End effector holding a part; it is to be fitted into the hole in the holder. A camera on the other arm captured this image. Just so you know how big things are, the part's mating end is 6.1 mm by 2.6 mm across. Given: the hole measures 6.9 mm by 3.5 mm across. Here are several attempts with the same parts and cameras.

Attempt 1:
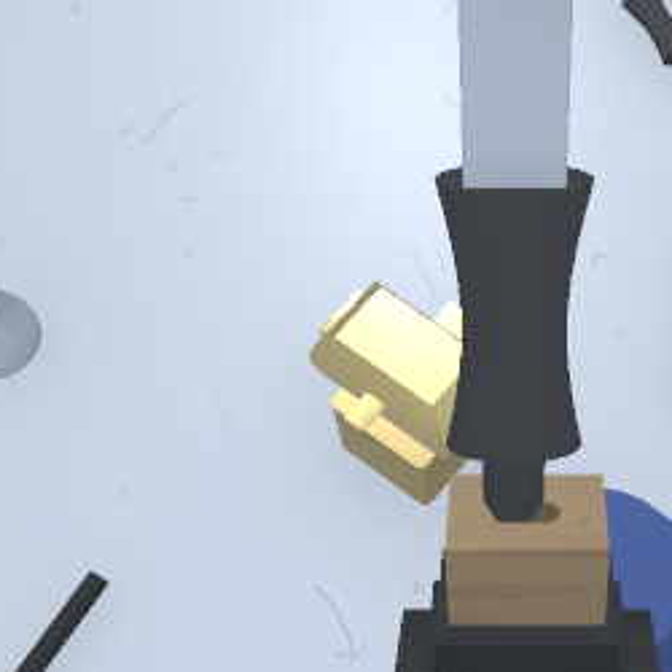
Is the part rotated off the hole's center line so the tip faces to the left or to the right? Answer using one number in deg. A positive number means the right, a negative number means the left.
0
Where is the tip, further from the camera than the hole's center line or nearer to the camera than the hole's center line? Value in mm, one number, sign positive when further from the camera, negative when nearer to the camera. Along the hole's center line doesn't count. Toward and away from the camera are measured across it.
-4.4
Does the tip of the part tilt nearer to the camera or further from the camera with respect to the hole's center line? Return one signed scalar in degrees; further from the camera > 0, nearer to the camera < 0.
0
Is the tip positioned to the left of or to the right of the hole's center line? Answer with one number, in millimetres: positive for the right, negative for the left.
-1.4
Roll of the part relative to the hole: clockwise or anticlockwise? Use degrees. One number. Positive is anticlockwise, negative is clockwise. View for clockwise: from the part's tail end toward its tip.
1
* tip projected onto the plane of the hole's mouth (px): [513, 537]

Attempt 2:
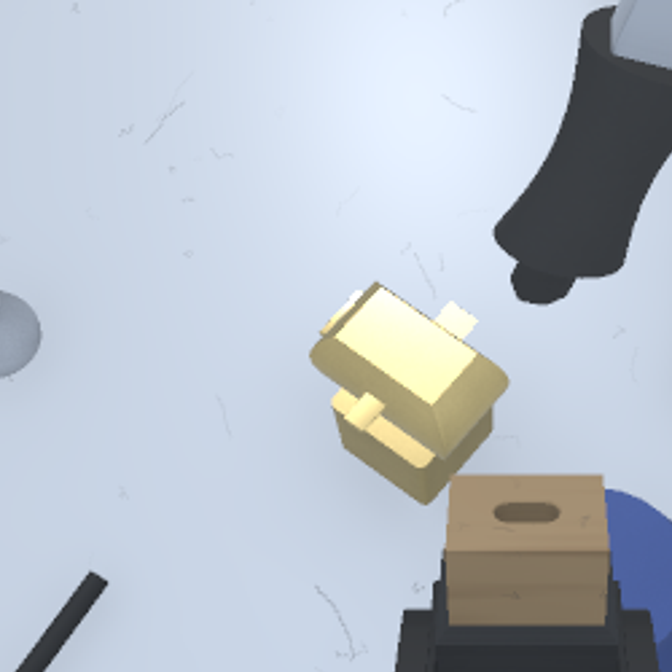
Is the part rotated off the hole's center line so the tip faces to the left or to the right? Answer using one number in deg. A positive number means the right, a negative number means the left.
-16
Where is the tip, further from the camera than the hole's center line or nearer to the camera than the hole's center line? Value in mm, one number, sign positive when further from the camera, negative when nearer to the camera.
11.0
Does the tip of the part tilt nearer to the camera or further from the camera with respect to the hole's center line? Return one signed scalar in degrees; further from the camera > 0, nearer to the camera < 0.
30
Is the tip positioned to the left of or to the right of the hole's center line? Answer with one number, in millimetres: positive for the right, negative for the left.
0.5
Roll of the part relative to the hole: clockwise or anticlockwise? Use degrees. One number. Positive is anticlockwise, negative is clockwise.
2
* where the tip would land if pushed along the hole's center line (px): [531, 452]

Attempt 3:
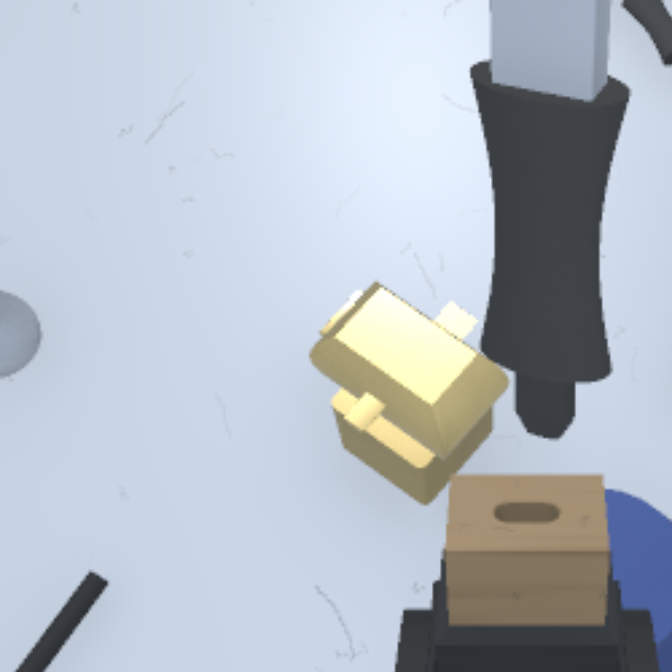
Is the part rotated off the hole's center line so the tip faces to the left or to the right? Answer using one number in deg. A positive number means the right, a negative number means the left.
0
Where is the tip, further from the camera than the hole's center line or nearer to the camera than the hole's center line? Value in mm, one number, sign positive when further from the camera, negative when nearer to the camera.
-0.7
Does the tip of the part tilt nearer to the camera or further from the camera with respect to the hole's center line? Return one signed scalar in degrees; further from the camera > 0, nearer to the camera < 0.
7
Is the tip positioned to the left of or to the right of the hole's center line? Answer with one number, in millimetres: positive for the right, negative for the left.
1.7
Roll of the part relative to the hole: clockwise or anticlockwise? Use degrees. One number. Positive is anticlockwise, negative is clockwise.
-23
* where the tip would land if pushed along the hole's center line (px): [542, 516]
